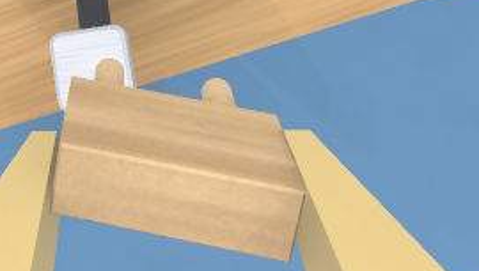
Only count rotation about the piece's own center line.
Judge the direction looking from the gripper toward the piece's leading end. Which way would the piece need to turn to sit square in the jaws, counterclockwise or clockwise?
Counterclockwise
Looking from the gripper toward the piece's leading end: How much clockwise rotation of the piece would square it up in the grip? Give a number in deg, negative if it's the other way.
-12
